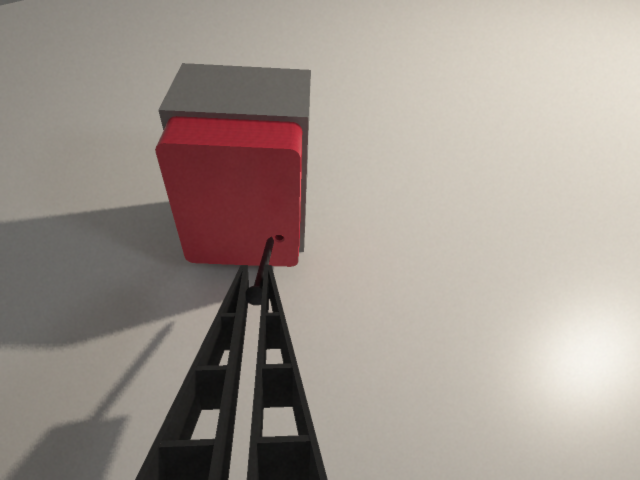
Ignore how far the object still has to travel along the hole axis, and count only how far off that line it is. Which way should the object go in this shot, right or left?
It should go right.
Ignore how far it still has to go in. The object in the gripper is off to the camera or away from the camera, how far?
To the camera, 9 mm.
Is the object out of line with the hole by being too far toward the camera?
Yes
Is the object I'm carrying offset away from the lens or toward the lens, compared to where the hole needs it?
It's offset toward the lens.
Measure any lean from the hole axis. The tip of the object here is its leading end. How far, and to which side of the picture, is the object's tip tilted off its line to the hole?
3.1° to the right
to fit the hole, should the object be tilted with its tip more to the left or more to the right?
left
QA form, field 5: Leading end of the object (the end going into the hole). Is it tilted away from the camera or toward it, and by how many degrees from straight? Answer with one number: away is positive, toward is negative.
22.8°
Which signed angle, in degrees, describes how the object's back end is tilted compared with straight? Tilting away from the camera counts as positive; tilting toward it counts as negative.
-22.8°
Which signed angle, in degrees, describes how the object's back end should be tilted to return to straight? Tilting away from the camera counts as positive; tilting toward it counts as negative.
+22.8°
